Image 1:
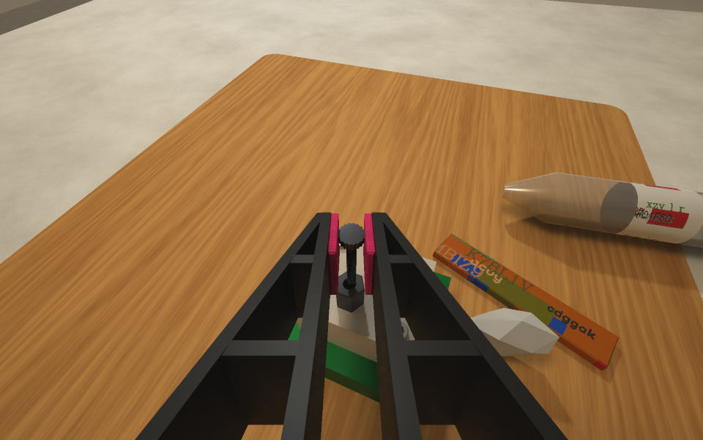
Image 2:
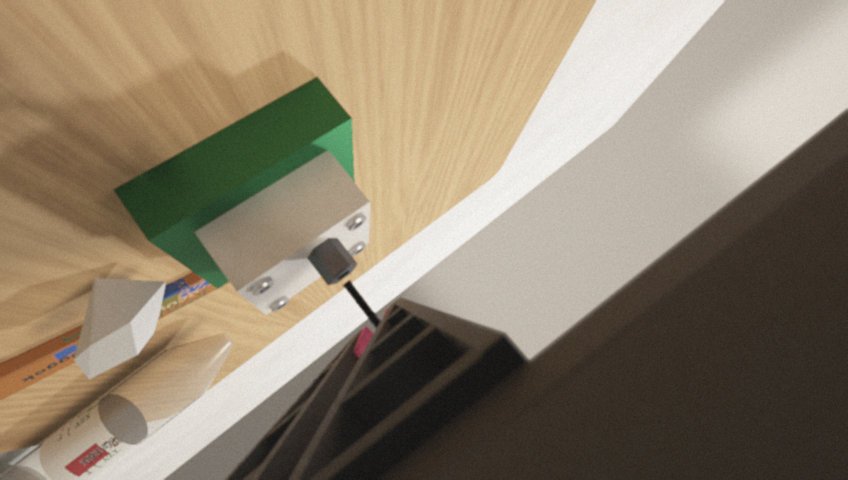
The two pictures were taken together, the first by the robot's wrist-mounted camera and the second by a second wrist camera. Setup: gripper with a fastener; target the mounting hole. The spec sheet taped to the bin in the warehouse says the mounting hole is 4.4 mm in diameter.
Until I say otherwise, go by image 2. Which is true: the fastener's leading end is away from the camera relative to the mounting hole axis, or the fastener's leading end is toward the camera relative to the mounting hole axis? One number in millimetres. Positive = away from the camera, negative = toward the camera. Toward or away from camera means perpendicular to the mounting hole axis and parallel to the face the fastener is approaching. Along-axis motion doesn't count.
0

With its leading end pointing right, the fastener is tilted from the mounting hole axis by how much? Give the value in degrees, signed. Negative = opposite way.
0

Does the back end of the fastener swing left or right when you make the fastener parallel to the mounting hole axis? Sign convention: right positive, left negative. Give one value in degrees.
0
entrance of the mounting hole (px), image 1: (349, 283)
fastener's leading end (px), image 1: (351, 280)
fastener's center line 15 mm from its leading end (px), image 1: (351, 254)
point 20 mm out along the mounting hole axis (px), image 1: (349, 247)
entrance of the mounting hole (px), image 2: (343, 275)
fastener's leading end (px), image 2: (346, 282)
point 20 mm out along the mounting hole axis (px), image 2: (386, 331)
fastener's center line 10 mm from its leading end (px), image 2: (367, 310)
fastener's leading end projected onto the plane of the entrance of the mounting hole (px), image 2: (341, 276)
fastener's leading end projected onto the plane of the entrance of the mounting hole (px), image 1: (351, 284)

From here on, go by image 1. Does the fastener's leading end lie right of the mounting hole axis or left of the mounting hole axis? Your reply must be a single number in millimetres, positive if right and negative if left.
1

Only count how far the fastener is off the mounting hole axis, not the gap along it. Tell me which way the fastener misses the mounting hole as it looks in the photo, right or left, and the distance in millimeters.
Right, 1 millimeter
